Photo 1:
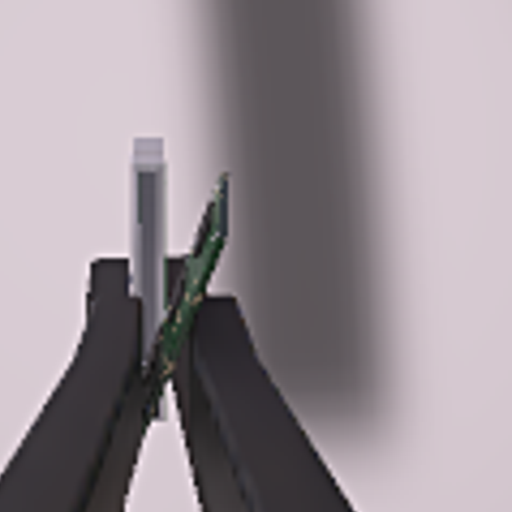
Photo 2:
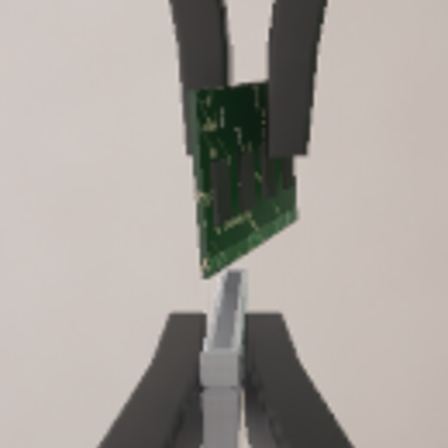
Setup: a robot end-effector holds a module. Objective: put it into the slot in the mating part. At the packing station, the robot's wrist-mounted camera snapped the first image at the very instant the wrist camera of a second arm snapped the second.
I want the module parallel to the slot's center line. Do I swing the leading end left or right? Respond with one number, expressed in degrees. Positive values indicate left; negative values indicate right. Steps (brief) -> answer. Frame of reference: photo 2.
Leading end at [256, 246]
30 mm back along its center line: [248, 116]
If it were straight, that would be at [257, 116]
The difference has a component of 9.4 px left
At about 4.45 px/mm, that's 9.4 / 4.45 = 2.1 mm
Its back end leans asin(2.1 / 30) = 4° that way, so its leading end points right
Answer: 4
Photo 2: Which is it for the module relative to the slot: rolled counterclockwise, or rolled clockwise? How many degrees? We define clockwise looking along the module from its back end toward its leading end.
Clockwise, 20 deg
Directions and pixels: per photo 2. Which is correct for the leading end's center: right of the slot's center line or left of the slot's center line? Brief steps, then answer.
Leading end at [256, 246], slot at [229, 303]
Gap along the axis ≈ 11.9 mm
Pushed straight in, it lands at [255, 295]
Its miss has a component of 26.4 px right
Scale that way ≈ 4.36 px/mm
Offset = 26.4 / 4.36 = 6.1 mm
Answer: Right
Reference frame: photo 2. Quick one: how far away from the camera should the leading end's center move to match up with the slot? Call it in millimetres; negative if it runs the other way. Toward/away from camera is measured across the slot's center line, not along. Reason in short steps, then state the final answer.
Photo 2: leading end at [256, 246], slot at [229, 303]
Photo 1: leading end at [176, 295], slot at [148, 300]
Let g be the gap along the axis, d the offset away from photo 2's camera, and s the offset to the right in photo 2
s ≈ 6.1 mm
In photo 2 it looks 13.2 mm out along the axis: 0.95 g + 0.3 d - 0.01 s = 13.2
In photo 1 it looks -1.2 mm out along the axis: 0.4 g - 0.91 d - 0.07 s = -1.2
Solving: g = 12.0 mm, d = 6.1 mm
Answer: -6.1
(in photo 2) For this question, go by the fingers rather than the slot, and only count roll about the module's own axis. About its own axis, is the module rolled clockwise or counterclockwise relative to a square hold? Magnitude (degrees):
Clockwise, 20 deg
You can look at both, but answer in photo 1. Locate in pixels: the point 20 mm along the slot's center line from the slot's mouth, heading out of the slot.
[147, 340]
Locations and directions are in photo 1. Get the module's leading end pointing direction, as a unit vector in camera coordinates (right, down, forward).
[0.07, -0.25, 0.97]
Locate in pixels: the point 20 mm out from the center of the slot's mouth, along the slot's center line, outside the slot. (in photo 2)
[229, 217]
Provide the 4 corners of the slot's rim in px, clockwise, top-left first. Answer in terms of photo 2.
[227, 269], [242, 269], [231, 349], [210, 349]
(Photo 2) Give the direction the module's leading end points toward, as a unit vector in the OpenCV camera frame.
[0.07, 0.99, 0.12]
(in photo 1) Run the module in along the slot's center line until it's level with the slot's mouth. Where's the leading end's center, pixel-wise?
[175, 273]
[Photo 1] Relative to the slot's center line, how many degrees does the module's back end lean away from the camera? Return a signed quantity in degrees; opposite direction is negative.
0
